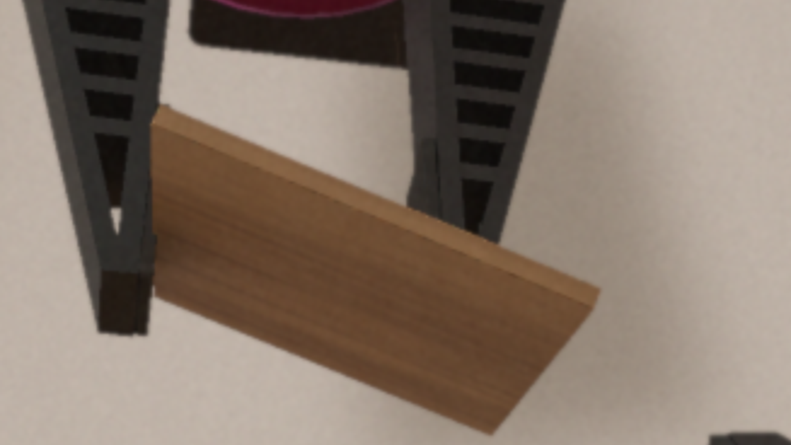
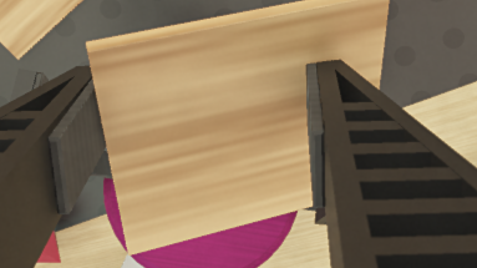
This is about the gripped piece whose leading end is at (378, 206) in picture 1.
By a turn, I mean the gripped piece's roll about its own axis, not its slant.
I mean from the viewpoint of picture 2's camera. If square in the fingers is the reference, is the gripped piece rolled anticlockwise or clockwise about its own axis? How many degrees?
Anticlockwise, 18°
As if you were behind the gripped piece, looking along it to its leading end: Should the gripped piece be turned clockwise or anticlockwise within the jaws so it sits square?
Clockwise
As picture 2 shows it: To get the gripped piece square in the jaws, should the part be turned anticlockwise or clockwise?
Clockwise
